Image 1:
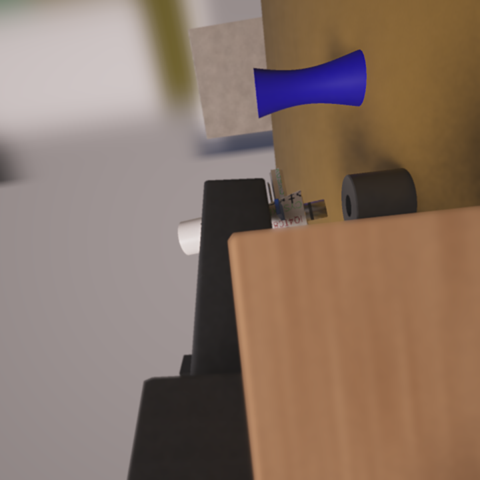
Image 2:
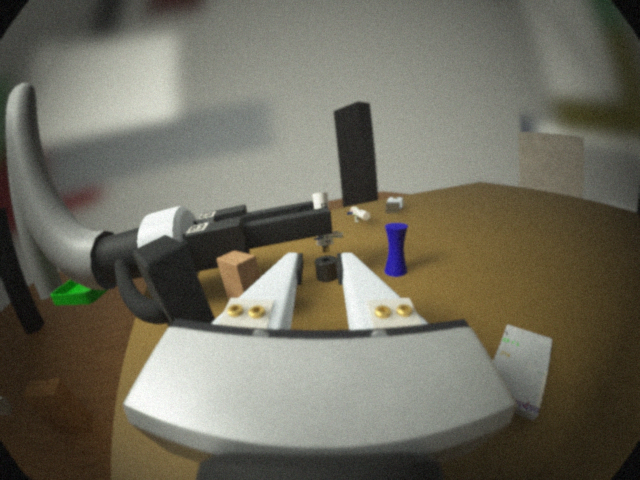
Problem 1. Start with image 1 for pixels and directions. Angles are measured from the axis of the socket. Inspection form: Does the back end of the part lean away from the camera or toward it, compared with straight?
The back end leans 8° away from the camera.

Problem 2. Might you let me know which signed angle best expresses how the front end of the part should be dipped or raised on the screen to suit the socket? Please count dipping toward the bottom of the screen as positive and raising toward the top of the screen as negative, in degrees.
+6°

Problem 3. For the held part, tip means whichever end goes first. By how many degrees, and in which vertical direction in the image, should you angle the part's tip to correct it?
6° down
